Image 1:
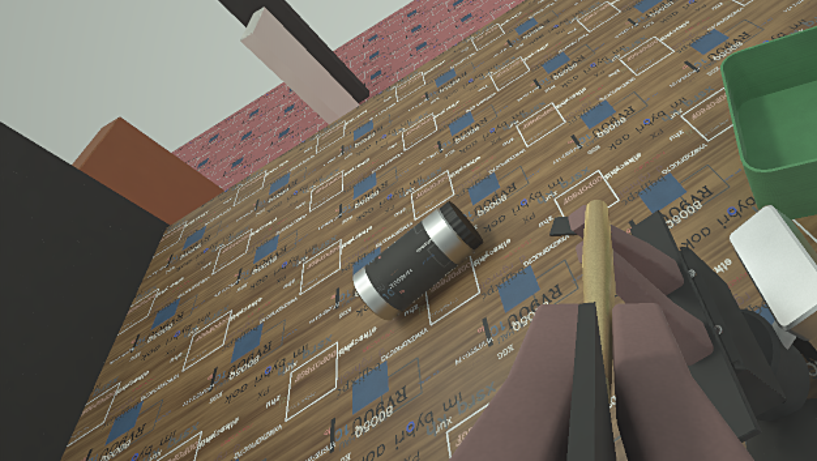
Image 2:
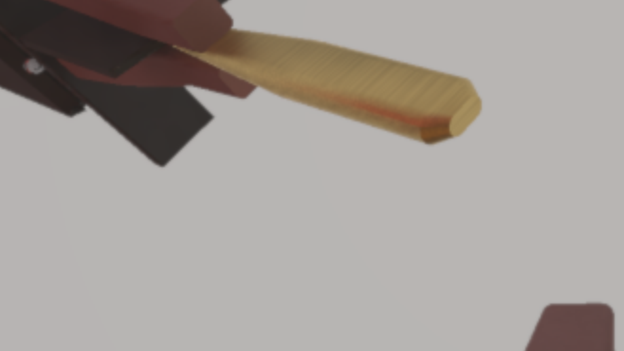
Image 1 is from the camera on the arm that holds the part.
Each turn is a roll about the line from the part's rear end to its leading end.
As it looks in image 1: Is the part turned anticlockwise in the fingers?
Yes
